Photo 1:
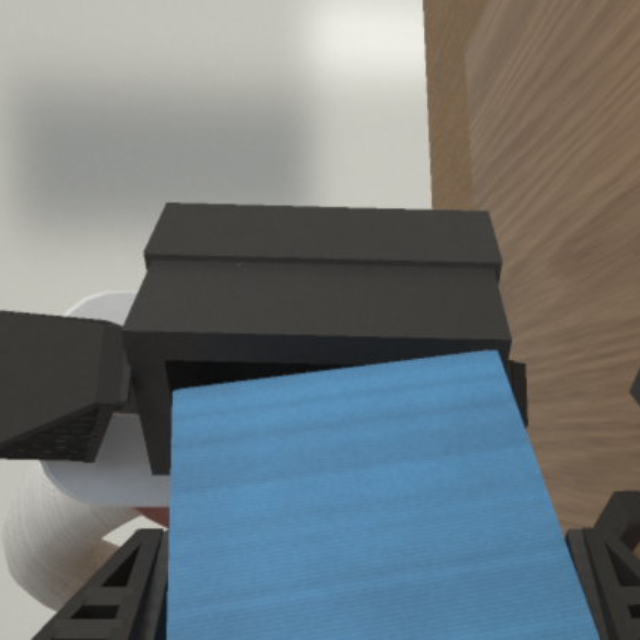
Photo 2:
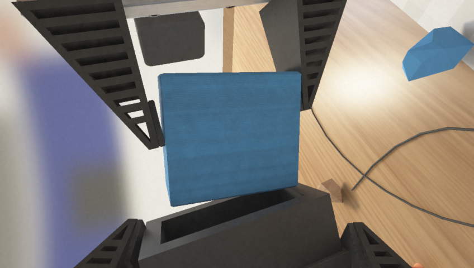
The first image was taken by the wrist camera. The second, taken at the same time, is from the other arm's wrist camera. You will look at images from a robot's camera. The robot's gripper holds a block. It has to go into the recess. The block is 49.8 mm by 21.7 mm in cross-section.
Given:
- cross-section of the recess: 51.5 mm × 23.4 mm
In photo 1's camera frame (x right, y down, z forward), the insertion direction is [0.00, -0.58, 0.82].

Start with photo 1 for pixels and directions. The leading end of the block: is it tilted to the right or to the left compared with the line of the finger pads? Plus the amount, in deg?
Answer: 9° left

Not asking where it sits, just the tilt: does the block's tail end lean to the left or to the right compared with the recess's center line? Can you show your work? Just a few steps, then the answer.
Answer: Leading end at (339, 404)
30 mm back along its center line: (369, 589)
If it were straight, that would be at (332, 569)
The difference has a component of 39.4 px to the right
At about 7.5 px/mm, that's 39.4 / 7.5 = 5.3 mm
Its tail end leans asin(5.3 / 30) = 10° that way, so its leading end points to the left
Final answer: Right

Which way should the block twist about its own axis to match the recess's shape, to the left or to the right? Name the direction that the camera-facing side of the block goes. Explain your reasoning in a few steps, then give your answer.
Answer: Across its leading end, its midline runs from (191, 423) to (480, 385)
Matched to the recess, that would run from (190, 420) to (479, 388)
So it's rolled about 2° to the left
Final answer: Right

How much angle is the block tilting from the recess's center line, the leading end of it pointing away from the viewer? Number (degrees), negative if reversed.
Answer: -12

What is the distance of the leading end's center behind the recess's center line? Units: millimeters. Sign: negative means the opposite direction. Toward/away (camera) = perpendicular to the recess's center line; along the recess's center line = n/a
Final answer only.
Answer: -8.5

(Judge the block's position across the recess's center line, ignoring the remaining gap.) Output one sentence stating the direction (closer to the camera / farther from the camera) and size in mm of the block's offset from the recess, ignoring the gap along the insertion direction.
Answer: The block is 8.5 mm closer to the camera.
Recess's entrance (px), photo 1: (318, 412)
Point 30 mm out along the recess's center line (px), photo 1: (306, 564)
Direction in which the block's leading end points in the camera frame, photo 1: [-0.16, -0.73, 0.67]
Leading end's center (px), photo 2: (230, 186)
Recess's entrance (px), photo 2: (229, 208)
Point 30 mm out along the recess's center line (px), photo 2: (210, 131)
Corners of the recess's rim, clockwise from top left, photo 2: (161, 221), (278, 183), (304, 195), (160, 244)
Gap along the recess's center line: 6.0 mm
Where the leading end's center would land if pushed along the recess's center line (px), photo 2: (233, 200)
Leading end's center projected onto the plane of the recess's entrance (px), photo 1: (340, 378)

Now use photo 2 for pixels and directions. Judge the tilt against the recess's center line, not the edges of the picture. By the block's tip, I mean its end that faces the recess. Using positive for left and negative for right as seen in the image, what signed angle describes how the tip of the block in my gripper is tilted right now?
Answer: 12°

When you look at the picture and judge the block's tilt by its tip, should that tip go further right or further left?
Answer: The tip should go further right.

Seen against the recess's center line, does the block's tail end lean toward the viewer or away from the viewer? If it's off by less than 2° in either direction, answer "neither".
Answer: Toward

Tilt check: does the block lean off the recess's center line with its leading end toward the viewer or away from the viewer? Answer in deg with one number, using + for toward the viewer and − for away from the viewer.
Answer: -10
